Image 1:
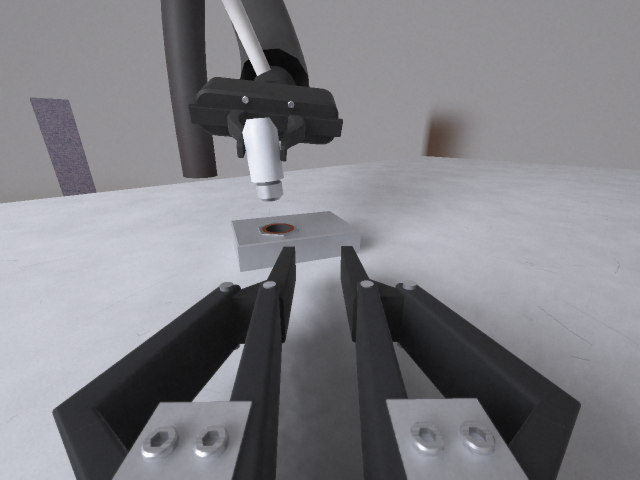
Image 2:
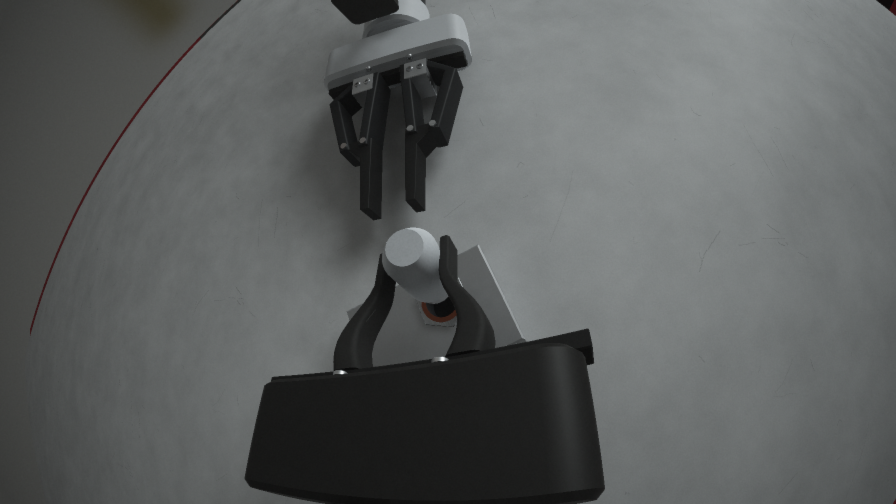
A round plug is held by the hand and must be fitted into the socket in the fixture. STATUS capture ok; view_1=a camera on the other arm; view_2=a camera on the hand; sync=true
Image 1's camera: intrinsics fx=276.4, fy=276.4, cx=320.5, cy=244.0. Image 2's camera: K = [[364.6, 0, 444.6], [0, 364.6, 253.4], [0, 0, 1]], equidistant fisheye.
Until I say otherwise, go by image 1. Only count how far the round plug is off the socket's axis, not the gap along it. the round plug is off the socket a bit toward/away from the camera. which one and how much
toward, 1 mm
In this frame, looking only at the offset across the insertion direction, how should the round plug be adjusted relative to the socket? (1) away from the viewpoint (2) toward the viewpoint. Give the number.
1
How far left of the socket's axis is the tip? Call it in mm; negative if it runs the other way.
4
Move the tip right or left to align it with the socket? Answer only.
Right
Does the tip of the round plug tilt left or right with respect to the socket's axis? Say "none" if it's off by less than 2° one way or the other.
Right
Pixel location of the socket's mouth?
(278, 228)
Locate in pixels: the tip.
(271, 199)
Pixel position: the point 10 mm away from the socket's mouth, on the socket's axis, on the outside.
(277, 215)
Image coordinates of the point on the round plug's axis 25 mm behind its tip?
(265, 162)
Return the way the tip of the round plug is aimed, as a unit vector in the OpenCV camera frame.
[0.09, 0.92, 0.39]
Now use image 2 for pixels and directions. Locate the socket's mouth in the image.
(441, 300)
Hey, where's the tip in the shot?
(435, 287)
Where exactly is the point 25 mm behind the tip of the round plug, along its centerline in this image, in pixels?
(422, 271)
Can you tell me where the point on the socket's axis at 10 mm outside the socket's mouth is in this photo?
(436, 296)
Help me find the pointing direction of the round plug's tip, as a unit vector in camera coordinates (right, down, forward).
[0.19, 0.36, 0.91]
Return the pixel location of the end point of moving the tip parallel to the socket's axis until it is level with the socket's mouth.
(447, 297)
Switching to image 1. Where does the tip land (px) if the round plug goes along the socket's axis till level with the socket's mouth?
(273, 229)
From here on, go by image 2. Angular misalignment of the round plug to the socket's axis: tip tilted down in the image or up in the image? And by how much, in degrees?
1° down
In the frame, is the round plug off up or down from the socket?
up
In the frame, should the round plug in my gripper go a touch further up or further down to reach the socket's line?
down
